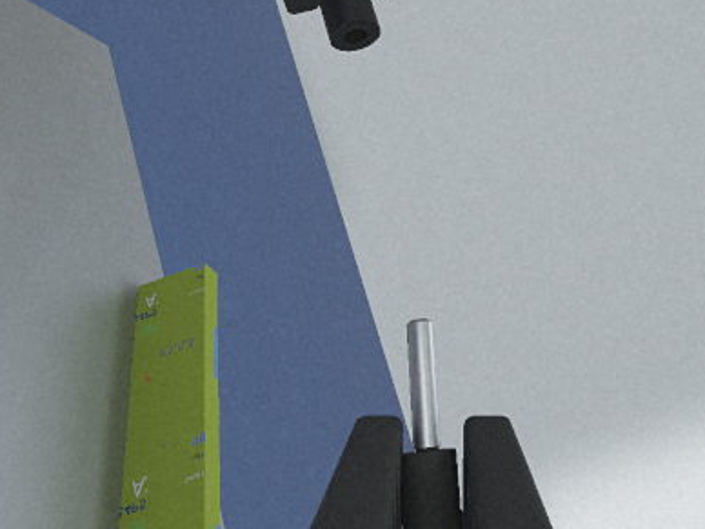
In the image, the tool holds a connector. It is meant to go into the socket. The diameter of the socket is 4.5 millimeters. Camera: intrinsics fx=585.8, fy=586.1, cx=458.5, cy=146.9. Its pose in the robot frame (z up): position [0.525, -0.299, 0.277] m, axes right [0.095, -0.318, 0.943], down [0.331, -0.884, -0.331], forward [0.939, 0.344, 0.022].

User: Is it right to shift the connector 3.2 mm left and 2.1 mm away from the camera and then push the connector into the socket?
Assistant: No. That move goes the wrong way. Swing the connector's back end 12.7 degrees right and 2.6 degrees away from the camera, pivoting on its leading end. Shift the connector 3.2 mm right and 2.1 mm away from the camera. Then slide it straight in.
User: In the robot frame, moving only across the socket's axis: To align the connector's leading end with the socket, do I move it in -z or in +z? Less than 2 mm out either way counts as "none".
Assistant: +z
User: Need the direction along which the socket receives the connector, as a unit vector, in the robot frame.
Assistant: [0.00, 1.00, 0.01]
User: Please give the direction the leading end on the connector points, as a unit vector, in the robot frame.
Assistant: [0.07, 0.97, 0.22]
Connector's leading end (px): (419, 319)
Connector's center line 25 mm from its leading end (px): (431, 509)
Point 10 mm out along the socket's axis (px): (369, 81)
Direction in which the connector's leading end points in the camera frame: [-0.09, -0.91, 0.41]
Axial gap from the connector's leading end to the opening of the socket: 53.3 mm
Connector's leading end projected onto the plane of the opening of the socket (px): (337, 34)
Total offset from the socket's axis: 3.8 mm
